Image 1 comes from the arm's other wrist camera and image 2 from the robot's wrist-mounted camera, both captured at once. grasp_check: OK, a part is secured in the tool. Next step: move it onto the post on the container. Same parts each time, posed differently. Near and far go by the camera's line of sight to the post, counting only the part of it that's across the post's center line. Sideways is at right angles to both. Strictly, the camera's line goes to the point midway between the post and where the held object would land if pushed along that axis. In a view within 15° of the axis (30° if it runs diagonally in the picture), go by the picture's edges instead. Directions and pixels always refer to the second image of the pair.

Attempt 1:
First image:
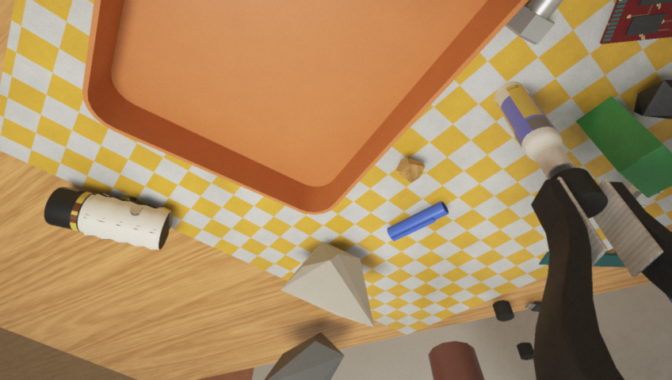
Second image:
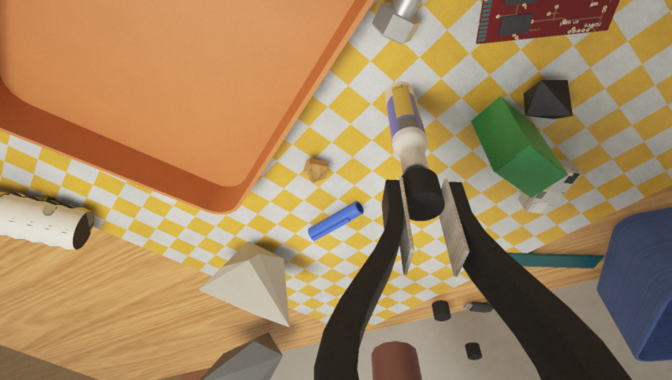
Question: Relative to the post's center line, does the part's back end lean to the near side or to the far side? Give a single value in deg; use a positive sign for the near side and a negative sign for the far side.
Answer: 0

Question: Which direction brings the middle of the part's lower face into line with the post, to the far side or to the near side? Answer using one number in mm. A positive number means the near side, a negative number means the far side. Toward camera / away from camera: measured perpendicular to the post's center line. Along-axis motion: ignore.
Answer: 0.0

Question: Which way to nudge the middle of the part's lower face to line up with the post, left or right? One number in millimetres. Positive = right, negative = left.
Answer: 0.0

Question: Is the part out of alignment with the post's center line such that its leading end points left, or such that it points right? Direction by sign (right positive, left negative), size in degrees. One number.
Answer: 0

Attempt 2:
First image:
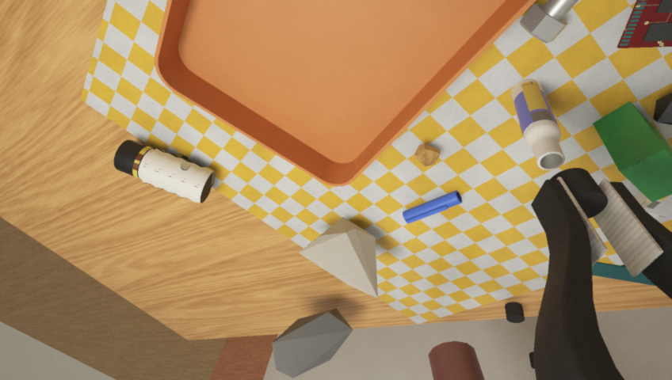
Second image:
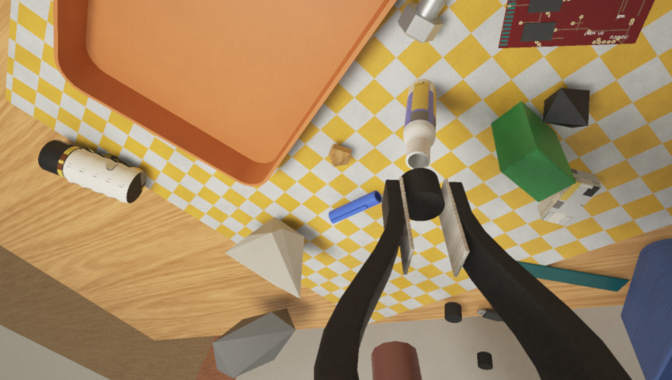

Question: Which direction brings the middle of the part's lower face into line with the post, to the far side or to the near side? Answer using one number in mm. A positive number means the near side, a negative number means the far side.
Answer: -5.1

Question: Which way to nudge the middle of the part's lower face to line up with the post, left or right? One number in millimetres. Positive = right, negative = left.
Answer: -0.6

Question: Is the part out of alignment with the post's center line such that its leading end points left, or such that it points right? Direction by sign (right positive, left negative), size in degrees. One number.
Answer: -10

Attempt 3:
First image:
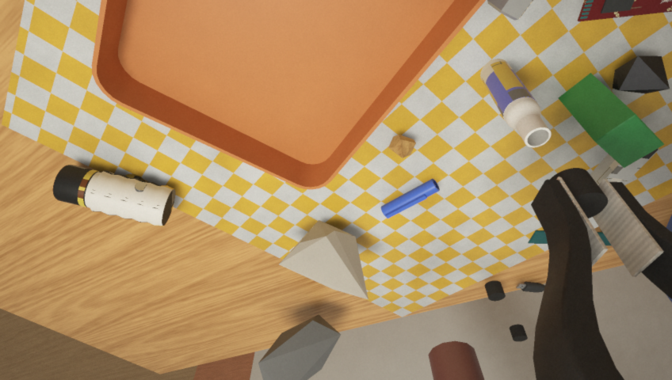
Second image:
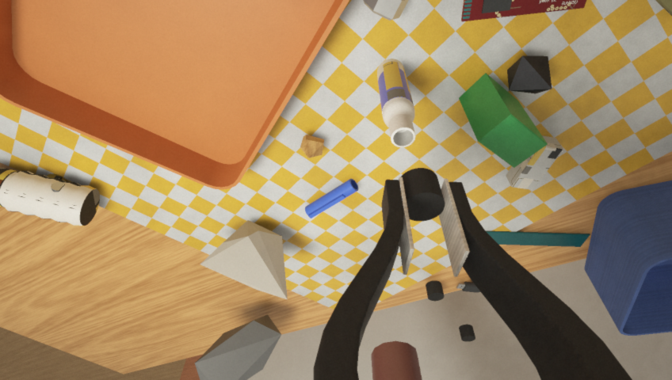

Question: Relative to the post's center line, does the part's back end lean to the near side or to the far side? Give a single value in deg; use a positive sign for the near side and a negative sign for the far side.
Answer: -1

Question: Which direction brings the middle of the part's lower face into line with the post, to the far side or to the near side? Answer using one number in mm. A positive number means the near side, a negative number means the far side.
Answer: 5.0

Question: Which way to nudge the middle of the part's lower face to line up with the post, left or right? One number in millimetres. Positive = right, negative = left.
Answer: -2.4

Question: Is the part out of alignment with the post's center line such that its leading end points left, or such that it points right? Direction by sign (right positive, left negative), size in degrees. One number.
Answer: -1

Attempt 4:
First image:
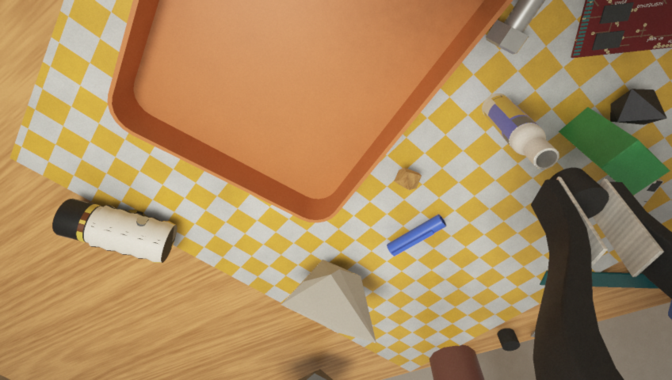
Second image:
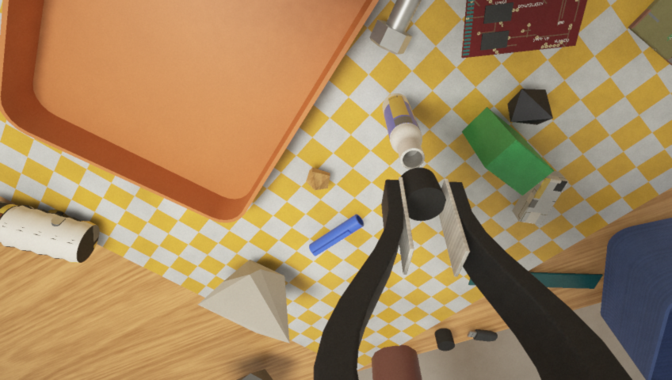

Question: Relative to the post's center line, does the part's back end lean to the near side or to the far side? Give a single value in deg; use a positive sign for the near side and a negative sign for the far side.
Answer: -3

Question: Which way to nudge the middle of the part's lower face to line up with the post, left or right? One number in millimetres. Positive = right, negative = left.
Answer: 1.8

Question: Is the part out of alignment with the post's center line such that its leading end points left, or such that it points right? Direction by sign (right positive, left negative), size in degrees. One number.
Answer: -3
